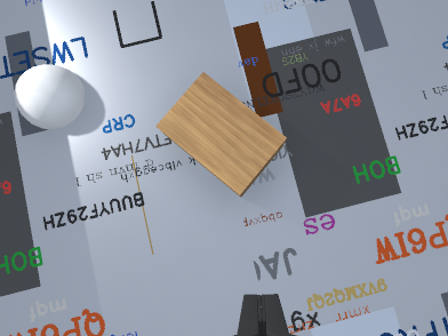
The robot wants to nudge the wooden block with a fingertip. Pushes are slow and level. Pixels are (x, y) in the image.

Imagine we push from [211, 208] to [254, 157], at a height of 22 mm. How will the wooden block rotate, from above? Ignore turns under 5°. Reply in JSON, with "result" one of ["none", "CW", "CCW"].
{"result": "CCW"}
